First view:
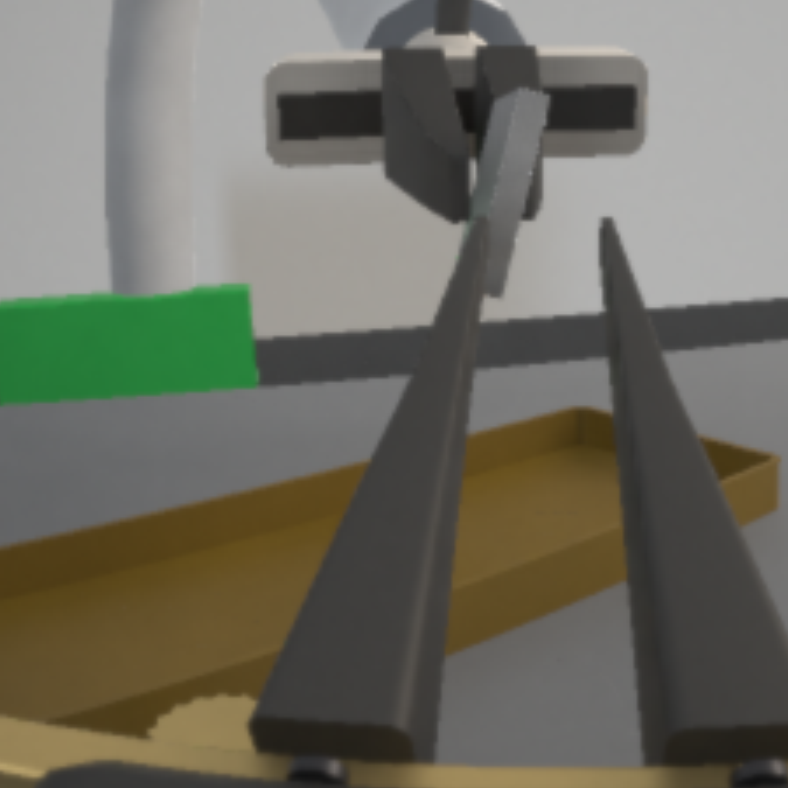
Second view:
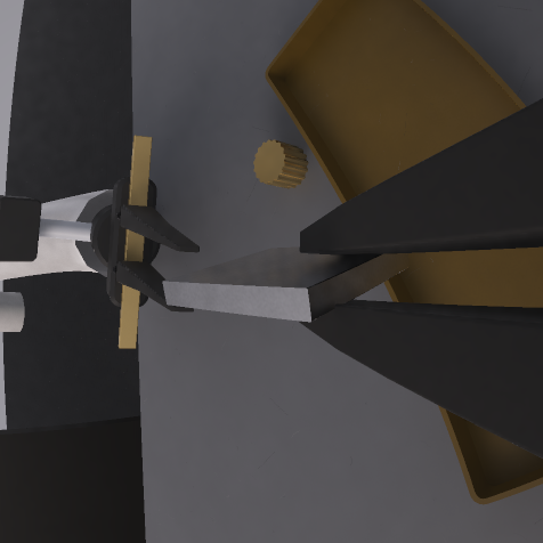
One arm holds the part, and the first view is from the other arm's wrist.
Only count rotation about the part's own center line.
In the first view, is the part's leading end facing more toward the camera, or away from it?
Toward
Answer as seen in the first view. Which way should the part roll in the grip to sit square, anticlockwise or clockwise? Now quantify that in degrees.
15° anticlockwise
